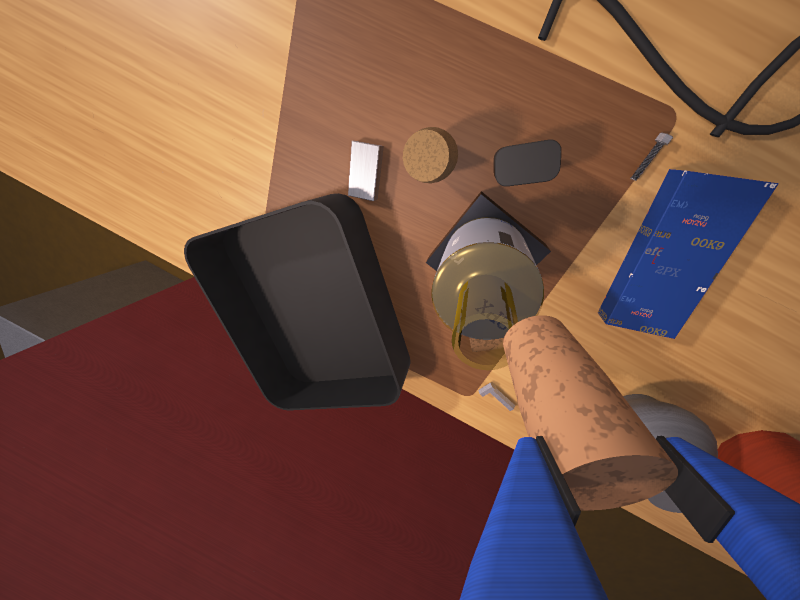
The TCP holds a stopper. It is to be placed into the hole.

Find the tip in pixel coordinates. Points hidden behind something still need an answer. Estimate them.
[533, 339]

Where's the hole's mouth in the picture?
[485, 343]

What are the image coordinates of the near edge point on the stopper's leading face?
[534, 316]

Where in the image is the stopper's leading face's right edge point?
[565, 332]

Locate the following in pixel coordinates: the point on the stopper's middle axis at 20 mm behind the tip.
[559, 388]

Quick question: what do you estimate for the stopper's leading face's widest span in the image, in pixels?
64 px

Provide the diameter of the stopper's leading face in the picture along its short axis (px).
42 px

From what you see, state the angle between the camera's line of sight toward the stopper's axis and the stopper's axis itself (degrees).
48°

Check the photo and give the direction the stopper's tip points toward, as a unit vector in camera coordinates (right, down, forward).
[0.00, -0.58, 0.81]

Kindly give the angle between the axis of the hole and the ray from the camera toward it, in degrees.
33°

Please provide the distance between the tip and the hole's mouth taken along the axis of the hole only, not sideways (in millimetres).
25.8 mm

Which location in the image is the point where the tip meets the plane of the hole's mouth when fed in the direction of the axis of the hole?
[524, 304]

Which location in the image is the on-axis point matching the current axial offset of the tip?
[486, 381]

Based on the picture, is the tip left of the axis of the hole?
no

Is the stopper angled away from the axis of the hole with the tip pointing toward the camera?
yes

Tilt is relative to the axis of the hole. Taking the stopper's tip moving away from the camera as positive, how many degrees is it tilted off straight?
-12°

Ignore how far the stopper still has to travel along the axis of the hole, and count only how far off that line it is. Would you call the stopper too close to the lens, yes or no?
Yes

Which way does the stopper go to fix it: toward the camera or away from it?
Away from the camera, 17.1 mm.

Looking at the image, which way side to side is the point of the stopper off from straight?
Left

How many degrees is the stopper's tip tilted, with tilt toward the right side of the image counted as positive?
-11°

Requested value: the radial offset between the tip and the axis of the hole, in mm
24.4 mm
